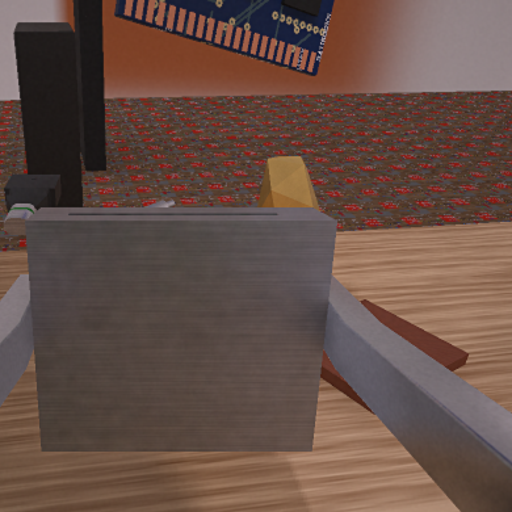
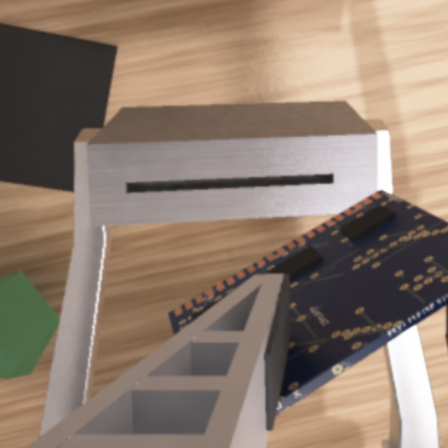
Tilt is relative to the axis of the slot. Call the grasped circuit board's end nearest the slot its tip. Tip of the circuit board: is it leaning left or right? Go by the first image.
Left.
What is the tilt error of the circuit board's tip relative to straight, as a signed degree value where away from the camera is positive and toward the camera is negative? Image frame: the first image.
-5°
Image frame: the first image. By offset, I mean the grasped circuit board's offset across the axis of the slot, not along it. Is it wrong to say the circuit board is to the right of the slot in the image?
No
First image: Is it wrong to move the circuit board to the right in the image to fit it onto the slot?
Yes
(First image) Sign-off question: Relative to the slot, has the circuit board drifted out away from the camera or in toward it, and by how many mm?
In toward the camera, 4.5 mm
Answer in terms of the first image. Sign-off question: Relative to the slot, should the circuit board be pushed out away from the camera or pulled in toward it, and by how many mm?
Out away from the camera, 4.5 mm
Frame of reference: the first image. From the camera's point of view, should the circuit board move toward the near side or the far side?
Toward the far side.
